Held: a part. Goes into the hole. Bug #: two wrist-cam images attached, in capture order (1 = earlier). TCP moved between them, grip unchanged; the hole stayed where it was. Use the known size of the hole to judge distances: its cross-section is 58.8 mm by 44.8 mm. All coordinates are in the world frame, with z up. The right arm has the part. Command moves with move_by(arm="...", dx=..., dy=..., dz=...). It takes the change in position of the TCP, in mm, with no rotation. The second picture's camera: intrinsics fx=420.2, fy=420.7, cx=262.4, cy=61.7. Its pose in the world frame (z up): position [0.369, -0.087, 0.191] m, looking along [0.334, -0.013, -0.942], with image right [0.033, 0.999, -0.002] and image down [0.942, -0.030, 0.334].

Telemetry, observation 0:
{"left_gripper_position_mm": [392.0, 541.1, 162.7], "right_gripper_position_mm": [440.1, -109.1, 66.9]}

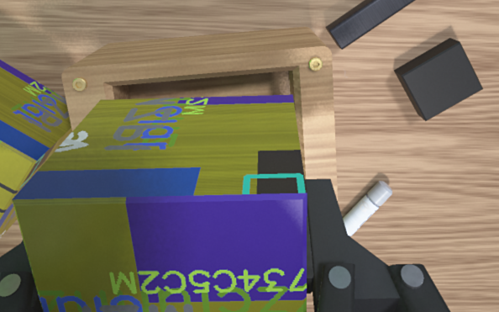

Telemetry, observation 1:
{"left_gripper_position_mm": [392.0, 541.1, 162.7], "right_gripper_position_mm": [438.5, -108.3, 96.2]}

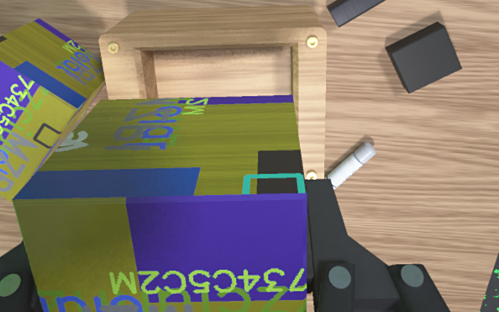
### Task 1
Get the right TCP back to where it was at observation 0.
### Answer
move_by(arm="right", dx=1.6, dy=-0.8, dz=-29.3)
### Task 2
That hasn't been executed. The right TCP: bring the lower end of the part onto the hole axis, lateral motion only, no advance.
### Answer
move_by(arm="right", dx=1.0, dy=1.1, dz=0.0)
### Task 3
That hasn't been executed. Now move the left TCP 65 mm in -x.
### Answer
move_by(arm="left", dx=-65.0, dy=0.0, dz=0.0)
